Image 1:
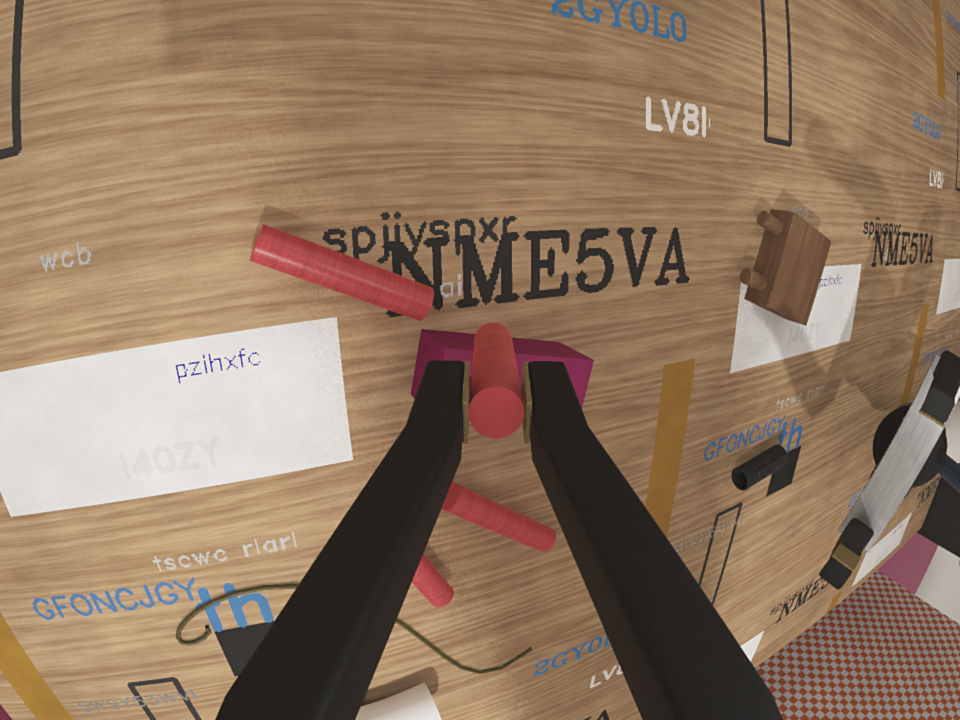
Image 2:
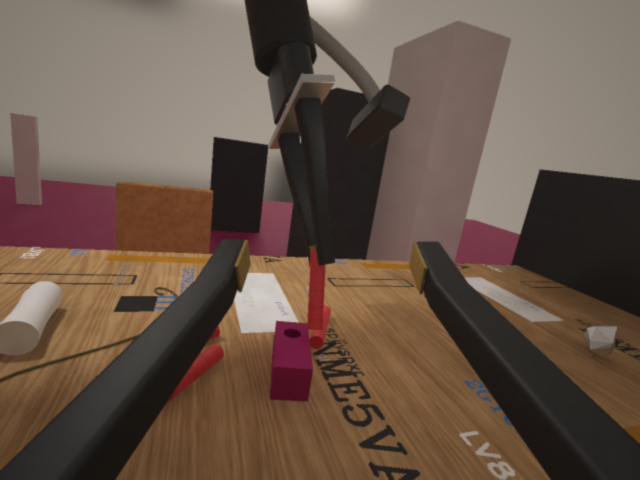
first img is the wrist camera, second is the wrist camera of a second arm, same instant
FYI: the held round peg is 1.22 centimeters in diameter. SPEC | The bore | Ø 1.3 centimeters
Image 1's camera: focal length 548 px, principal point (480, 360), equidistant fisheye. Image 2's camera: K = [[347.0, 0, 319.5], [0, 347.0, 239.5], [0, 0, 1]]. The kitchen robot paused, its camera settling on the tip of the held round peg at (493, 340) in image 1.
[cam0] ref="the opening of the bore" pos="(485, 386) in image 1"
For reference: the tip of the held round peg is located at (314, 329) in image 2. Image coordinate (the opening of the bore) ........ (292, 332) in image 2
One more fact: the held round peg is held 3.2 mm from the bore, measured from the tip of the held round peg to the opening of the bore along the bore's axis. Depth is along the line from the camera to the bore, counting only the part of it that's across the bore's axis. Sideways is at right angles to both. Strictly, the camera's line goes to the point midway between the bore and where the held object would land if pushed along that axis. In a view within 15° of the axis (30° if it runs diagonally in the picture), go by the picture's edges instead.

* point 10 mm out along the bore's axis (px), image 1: (498, 397)
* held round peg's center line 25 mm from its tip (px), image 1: (494, 364)
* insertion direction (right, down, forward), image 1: [-0.41, -0.30, 0.86]
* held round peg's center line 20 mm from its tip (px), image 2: (316, 302)
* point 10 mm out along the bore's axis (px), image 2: (294, 320)
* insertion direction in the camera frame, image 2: [-0.14, 0.96, 0.25]
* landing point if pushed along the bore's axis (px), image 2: (314, 333)
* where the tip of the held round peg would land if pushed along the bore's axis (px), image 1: (488, 338)
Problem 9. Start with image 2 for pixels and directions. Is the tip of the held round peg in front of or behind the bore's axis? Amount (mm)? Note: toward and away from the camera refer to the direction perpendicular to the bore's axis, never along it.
behind, 4 mm
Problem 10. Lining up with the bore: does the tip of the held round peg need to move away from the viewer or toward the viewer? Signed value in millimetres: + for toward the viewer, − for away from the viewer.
4
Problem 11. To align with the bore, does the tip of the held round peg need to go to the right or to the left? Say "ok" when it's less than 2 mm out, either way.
left
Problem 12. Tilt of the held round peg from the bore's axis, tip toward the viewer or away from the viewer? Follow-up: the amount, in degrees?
toward, 24 deg
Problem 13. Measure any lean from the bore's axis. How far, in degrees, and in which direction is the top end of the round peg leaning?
6° to the left
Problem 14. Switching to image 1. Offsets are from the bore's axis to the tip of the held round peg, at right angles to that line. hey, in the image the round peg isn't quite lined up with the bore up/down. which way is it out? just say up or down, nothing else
up
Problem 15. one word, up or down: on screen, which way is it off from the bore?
up
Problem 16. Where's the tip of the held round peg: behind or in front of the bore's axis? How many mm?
in front, 10 mm
